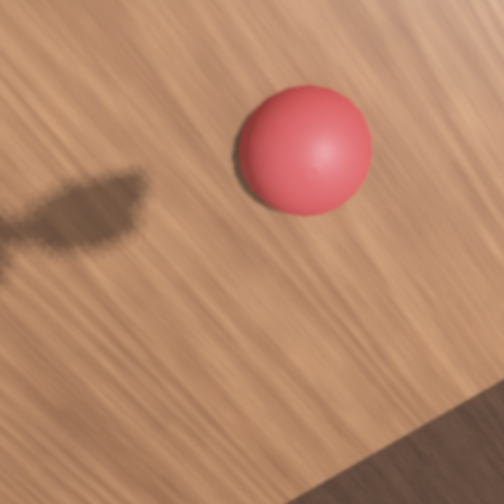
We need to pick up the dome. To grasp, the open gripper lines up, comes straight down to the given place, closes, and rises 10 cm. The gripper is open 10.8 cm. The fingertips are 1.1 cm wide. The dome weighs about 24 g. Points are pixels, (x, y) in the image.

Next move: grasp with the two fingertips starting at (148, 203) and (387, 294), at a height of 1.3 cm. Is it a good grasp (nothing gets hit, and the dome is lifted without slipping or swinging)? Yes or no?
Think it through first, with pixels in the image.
Way in: clear.
Between the pads: nothing. They close 1.2 cm to the side of it.
Answer: No
